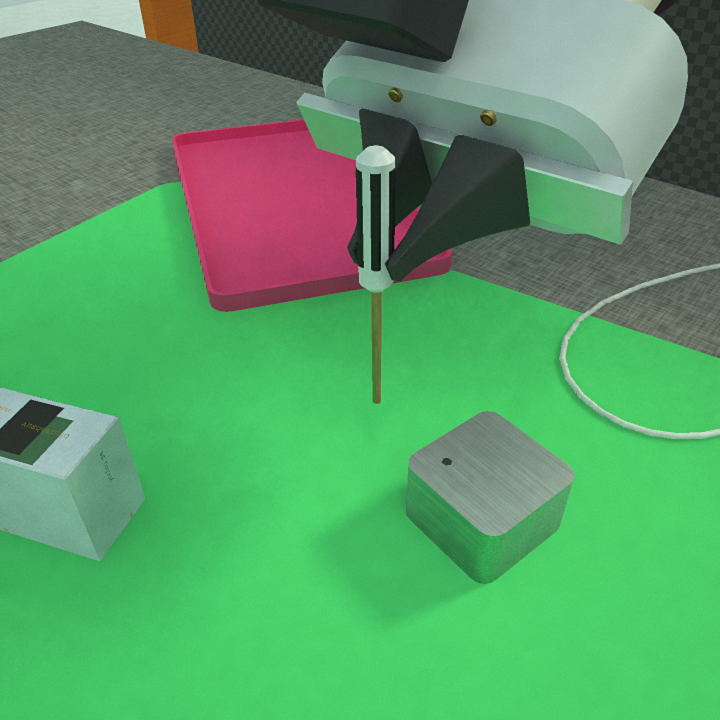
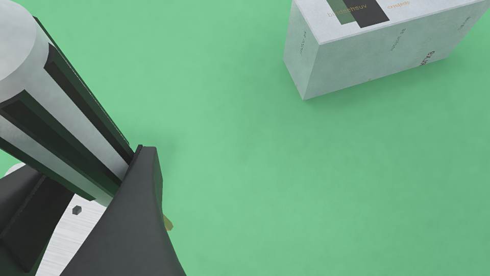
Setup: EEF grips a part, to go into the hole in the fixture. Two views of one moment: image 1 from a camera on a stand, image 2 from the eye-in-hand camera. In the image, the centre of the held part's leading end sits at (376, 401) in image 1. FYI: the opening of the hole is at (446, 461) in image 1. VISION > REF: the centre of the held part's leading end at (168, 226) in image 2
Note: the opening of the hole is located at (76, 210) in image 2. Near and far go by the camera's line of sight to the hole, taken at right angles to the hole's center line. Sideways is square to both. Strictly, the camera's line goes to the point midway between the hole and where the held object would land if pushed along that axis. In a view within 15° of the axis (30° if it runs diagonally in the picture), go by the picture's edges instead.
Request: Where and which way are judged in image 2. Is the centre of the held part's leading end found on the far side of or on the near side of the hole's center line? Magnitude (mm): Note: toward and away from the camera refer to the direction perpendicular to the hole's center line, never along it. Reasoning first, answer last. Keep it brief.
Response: Image 2: leading end at (168, 226), hole at (76, 210)
Image 1: leading end at (376, 401), hole at (446, 461)
Let g be the gap along the axis, d the offset away from image 2's camera, and s the offset downward in image 2
s ≈ -10.9 mm
In image 2 it looks -28.4 mm out along the axis: 0.49 g + 0.87 d + 0.07 s = -28.4
In image 1 it looks 18.6 mm out along the axis: 0.67 g - 0.61 d + 0.42 s = 18.6
Solving: g = 3.7 mm, d = -33.9 mm
Answer: near side, 33.9 mm
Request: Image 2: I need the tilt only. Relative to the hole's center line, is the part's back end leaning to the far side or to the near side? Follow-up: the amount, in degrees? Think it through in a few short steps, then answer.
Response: If it were straight, the part would be seen about 16° from end-on
It's seen about 15° from end-on
Its back end leans 16 - 15 = 1° to the near side, so its leading end points to the far side
Answer: near side, 1 deg
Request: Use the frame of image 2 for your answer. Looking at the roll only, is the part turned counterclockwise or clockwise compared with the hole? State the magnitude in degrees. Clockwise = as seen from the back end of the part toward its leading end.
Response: Hard to tell from this view: somewhere between 8 deg clockwise and 21 deg counterclockwise. A closer look or another angle would help.
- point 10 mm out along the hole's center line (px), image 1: (449, 441)
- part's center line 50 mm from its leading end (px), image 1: (376, 287)
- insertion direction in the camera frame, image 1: [0.00, 0.77, 0.63]
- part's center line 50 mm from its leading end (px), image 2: (123, 184)
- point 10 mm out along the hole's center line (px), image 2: (63, 203)
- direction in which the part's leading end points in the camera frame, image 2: [-0.04, 0.43, 0.90]
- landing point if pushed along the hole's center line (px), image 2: (171, 228)
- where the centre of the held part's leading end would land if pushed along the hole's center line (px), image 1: (376, 409)
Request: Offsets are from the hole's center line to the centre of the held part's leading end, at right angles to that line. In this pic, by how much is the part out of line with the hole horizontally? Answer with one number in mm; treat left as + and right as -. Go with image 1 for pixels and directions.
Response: +26.4 mm
